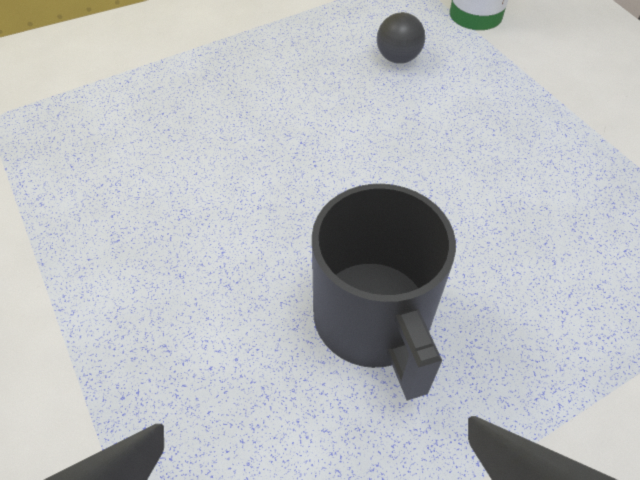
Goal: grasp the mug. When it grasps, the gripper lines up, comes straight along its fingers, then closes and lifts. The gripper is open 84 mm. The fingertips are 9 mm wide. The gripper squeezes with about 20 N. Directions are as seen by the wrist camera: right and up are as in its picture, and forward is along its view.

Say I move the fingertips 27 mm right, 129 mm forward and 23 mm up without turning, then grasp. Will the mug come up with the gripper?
Yes.

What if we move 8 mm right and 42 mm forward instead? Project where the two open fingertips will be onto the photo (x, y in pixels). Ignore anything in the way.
[220, 395] and [460, 390]

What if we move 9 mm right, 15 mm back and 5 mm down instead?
[183, 478] and [517, 470]

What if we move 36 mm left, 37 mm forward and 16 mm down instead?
[89, 446] and [335, 441]

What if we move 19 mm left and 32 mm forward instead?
[132, 403] and [384, 397]

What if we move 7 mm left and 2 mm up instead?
[139, 431] and [443, 424]

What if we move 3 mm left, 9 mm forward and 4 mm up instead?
[163, 411] and [450, 404]

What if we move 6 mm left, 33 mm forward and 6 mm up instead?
[172, 384] and [424, 378]

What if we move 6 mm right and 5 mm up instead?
[186, 419] and [490, 412]
